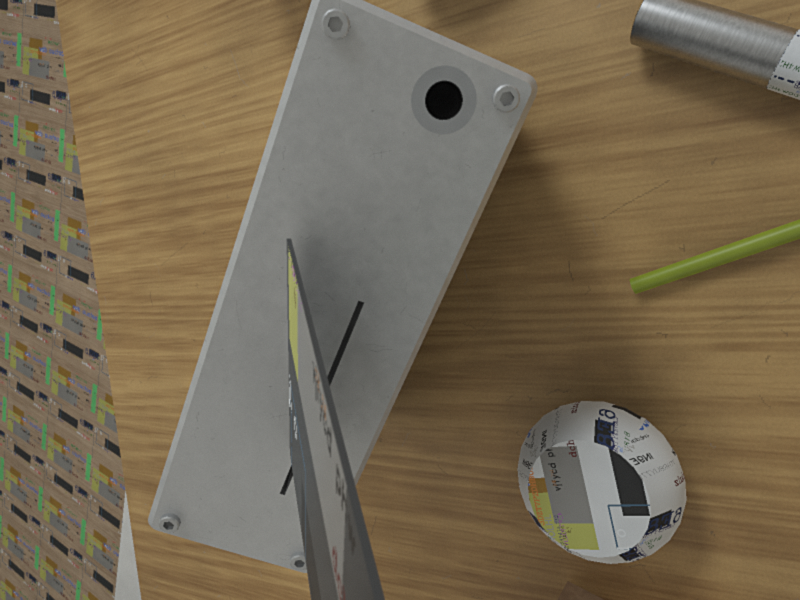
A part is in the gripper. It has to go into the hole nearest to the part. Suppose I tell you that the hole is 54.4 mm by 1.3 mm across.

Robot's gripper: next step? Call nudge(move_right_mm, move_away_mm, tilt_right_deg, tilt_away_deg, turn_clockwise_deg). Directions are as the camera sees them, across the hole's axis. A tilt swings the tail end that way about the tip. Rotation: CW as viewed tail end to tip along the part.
nudge(8.8, 12.1, -15, -3, 19)
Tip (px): (290, 355)
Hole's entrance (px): (319, 404)
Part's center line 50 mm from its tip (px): (324, 541)
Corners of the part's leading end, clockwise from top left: (286, 244), (291, 244), (293, 447), (289, 447)
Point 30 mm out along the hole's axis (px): (301, 492)
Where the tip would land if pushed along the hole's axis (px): (292, 349)
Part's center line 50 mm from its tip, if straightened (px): (236, 520)
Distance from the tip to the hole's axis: 15 mm
